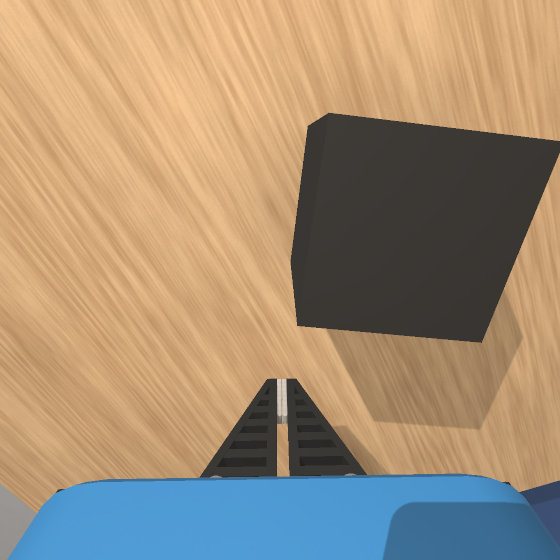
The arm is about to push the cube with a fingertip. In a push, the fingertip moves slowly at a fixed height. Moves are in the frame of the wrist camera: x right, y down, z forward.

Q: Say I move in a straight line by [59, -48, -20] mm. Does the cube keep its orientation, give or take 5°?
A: No

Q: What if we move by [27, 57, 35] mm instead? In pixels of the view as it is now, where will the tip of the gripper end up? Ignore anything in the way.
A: [331, 466]

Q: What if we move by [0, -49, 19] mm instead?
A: [281, 273]

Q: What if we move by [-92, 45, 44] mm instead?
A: [121, 436]

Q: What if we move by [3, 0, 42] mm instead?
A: [286, 360]

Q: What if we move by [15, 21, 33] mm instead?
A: [308, 402]

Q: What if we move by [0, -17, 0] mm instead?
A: [281, 343]

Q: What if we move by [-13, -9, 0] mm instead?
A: [253, 361]
